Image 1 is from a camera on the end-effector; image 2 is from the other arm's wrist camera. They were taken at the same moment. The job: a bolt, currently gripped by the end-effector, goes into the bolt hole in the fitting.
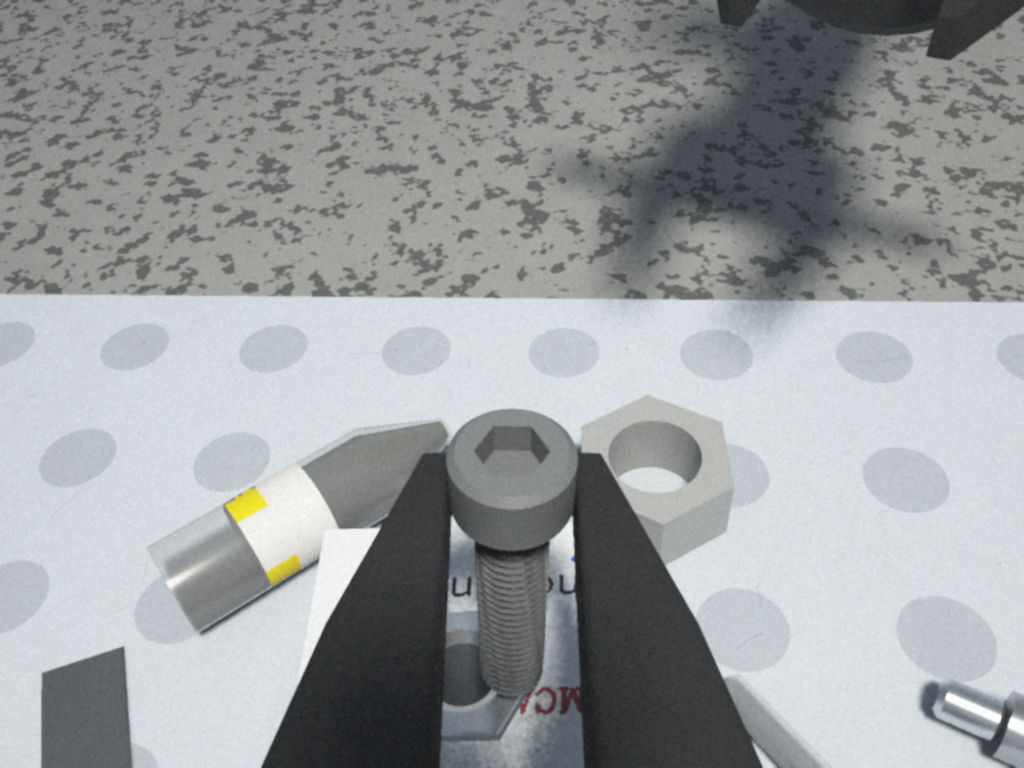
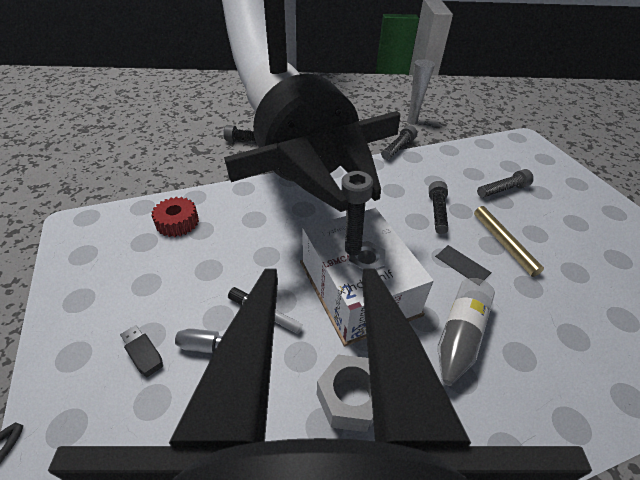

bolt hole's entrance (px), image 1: (461, 669)
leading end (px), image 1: (512, 668)
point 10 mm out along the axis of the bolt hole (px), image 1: (456, 644)
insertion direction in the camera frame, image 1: [0.06, 0.69, 0.72]
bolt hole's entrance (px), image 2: (367, 255)
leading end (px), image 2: (353, 249)
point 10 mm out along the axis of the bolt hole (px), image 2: (368, 245)
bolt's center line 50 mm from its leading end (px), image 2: (356, 196)
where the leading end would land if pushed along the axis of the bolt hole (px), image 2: (352, 255)
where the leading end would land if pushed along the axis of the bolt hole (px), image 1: (514, 684)
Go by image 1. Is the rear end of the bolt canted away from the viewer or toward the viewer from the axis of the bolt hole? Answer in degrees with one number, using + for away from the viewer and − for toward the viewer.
0
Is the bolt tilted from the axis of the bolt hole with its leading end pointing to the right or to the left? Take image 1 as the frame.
left
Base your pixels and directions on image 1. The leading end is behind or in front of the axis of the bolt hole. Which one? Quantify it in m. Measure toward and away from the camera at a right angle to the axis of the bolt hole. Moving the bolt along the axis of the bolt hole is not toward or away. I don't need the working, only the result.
in front, 0.005 m
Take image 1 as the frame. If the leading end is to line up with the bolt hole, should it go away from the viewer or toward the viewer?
away
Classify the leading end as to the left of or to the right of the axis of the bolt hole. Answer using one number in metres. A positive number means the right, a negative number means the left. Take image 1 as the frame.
+0.010
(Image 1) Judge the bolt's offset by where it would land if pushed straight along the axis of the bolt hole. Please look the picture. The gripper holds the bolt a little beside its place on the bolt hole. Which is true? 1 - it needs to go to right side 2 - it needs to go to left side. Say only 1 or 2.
2
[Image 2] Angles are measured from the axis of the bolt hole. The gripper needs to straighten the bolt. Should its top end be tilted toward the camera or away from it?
away
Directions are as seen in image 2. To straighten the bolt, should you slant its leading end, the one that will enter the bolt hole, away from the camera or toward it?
toward
